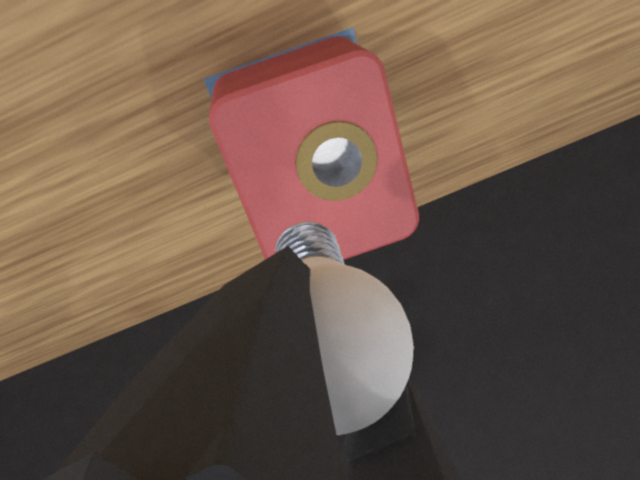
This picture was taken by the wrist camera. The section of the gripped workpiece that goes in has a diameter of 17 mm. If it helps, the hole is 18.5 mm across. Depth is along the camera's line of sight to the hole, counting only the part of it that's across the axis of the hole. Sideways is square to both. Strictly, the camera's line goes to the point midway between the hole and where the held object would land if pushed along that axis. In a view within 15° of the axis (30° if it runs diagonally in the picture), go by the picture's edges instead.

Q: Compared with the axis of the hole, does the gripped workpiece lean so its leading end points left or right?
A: Right

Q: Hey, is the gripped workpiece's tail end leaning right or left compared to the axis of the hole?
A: Left

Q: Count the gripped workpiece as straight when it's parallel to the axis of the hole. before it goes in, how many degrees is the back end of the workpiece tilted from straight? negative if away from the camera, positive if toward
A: -6.2°
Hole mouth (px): [337, 162]
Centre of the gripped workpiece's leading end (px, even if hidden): [306, 247]
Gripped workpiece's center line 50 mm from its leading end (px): [338, 392]
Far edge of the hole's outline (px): [345, 184]
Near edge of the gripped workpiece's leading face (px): [295, 224]
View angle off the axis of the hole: 20.9°
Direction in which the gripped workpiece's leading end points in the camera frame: [-0.15, -0.54, 0.83]
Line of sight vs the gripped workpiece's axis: 34.4°
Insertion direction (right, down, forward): [-0.15, -0.44, 0.88]
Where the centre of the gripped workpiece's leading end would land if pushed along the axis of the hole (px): [286, 173]
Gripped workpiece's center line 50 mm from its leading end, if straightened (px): [339, 369]
